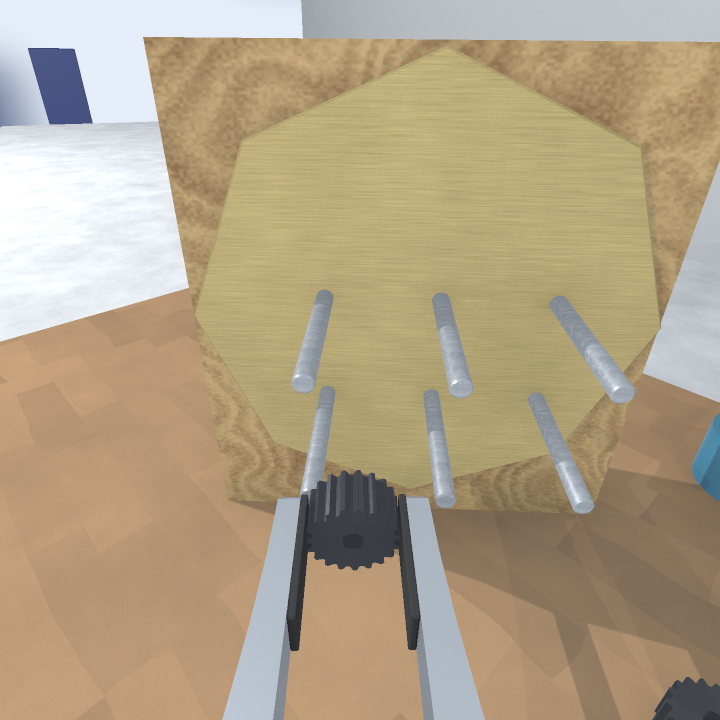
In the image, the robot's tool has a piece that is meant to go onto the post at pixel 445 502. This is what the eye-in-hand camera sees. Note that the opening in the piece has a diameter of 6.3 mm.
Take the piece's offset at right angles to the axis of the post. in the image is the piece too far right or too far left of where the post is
too far left
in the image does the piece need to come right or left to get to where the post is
right
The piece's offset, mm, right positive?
-26 mm
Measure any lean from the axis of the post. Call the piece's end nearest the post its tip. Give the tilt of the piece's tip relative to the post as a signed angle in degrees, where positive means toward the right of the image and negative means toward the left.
-3.2°
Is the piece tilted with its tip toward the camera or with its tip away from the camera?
It's tilted 2.5° with its tip toward the camera.
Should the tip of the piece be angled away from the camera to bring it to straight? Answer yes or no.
yes
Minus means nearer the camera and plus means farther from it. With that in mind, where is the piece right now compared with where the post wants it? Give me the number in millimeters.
-4 mm
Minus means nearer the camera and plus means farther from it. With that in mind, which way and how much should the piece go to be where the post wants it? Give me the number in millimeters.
+4 mm
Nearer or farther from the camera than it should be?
nearer
